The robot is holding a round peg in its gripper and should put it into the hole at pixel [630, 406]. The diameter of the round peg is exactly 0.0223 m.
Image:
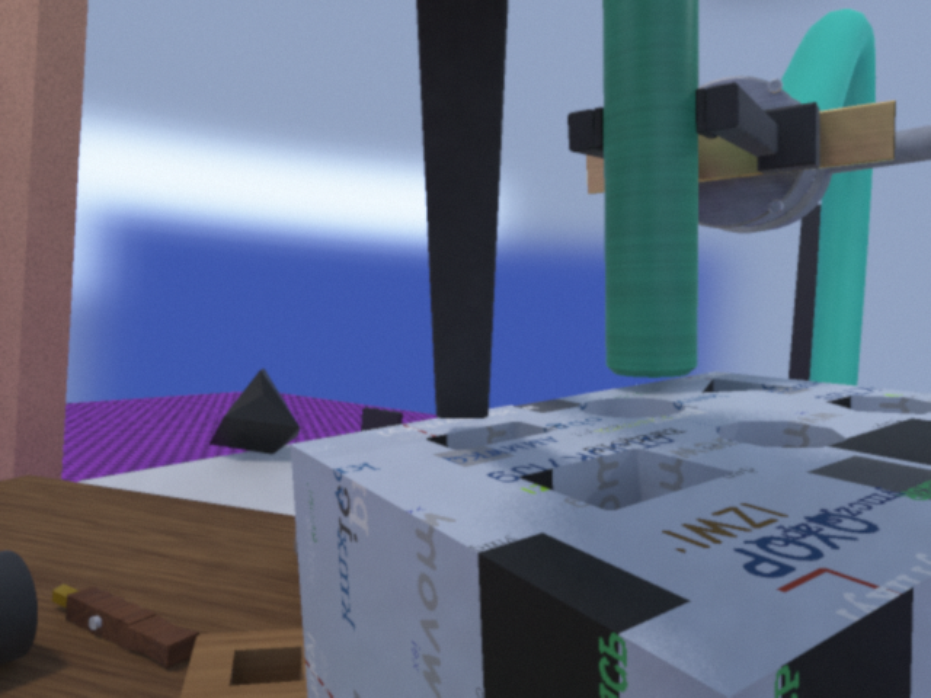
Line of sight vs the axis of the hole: 79°
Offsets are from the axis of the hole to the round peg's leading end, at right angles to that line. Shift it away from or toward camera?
Toward
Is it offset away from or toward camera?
Away
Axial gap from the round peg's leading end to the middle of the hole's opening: 4 mm
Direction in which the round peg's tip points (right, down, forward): [0.03, 1.00, 0.08]
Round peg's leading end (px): [650, 372]
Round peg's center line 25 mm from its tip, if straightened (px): [649, 273]
